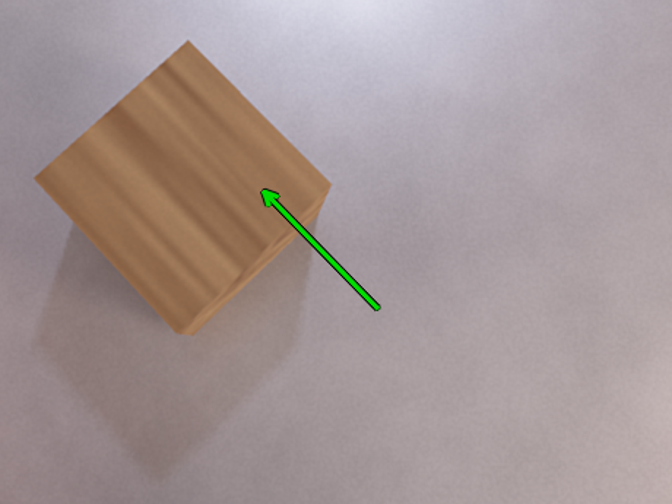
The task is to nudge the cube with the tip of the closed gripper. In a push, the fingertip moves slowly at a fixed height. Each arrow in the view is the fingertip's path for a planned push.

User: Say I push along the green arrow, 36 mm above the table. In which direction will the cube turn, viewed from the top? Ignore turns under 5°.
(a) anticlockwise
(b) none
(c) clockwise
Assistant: a
